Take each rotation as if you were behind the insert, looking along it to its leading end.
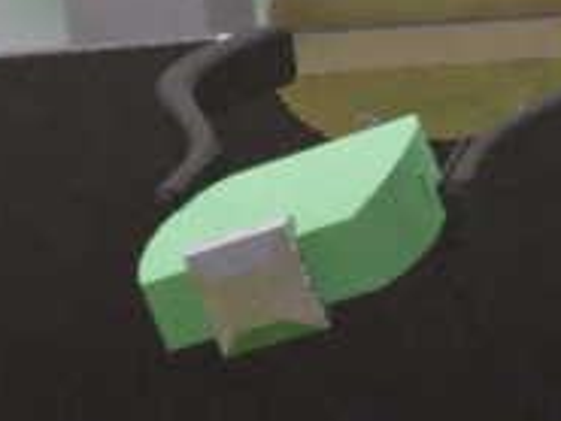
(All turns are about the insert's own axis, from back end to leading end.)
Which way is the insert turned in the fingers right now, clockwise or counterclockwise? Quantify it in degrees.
16 deg clockwise

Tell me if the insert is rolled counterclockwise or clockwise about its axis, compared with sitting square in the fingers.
clockwise
